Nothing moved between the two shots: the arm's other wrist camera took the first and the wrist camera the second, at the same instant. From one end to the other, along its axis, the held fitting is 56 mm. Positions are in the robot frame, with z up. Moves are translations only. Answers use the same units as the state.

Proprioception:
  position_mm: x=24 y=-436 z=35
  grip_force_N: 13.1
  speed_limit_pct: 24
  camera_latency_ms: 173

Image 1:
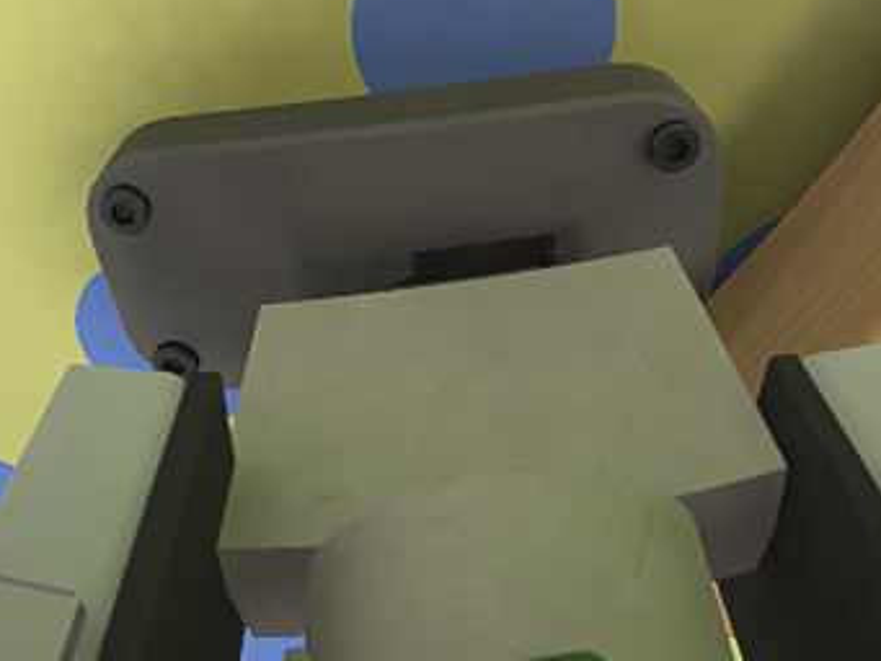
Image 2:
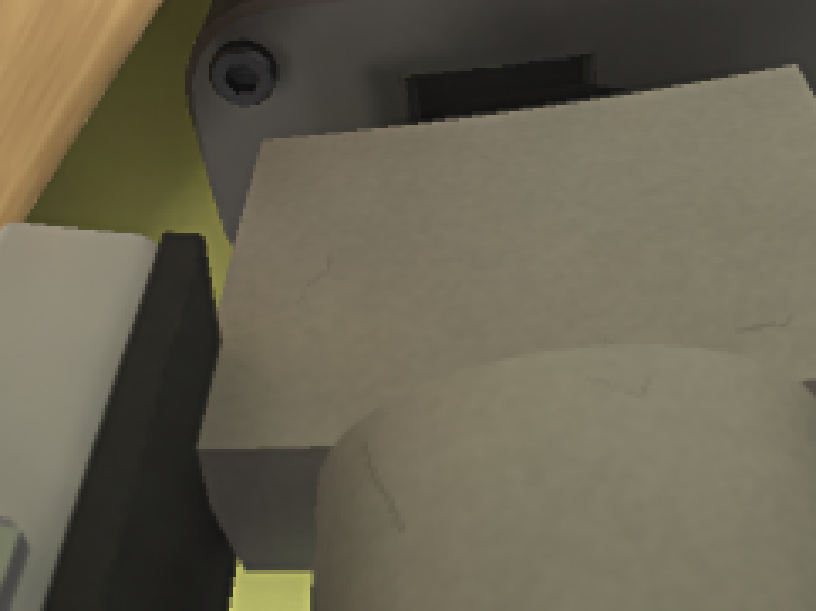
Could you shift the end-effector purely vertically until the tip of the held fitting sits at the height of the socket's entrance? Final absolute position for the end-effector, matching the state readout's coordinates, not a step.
x=24 y=-436 z=35
